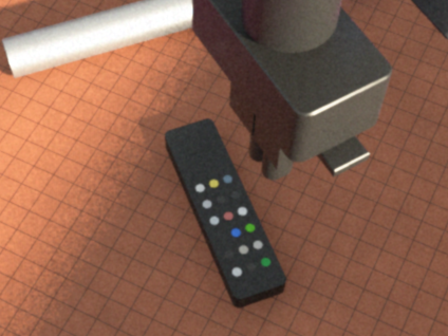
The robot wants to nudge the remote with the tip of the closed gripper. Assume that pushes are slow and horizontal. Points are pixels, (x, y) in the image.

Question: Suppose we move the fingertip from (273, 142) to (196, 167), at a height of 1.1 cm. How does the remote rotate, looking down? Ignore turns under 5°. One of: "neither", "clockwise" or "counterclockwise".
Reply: counterclockwise

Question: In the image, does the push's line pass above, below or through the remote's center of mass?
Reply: Above it

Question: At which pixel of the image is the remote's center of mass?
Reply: (222, 209)

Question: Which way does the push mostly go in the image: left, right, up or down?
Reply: left
